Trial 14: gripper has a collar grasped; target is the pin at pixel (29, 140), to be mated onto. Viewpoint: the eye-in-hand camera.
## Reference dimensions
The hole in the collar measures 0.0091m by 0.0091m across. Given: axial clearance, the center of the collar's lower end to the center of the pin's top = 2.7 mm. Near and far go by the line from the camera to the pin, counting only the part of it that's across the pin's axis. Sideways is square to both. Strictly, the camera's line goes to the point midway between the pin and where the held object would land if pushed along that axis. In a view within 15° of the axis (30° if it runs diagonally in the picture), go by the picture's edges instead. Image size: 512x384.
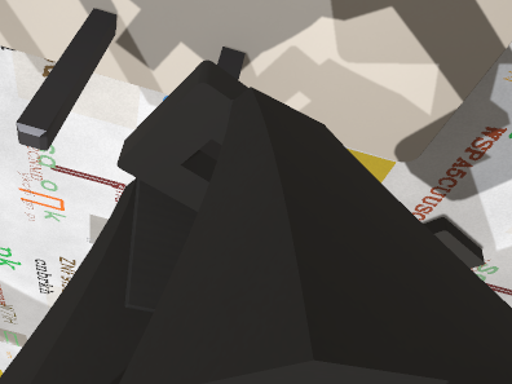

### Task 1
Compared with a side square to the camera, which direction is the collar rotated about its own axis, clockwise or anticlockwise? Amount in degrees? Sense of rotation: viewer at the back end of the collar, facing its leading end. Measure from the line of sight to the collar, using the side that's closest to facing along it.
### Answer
33° clockwise
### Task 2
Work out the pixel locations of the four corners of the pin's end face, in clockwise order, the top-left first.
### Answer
(19, 131), (39, 136), (40, 149), (20, 144)
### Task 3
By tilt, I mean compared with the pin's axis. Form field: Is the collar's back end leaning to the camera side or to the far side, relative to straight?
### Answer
The back end leans 3° to the camera side.
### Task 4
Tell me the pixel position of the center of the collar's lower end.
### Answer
(219, 140)
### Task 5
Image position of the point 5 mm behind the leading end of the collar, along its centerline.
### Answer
(216, 160)
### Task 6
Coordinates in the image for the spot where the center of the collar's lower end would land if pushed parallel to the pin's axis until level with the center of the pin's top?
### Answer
(221, 130)
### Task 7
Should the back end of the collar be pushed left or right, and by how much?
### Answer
Left, 4°
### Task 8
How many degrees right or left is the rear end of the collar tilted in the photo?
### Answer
4° right.
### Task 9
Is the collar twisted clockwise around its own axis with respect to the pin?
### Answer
Yes
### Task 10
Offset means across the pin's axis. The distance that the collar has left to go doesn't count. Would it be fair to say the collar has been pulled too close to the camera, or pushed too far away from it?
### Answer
pulled
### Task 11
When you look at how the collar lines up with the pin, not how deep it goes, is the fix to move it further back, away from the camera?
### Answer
Yes
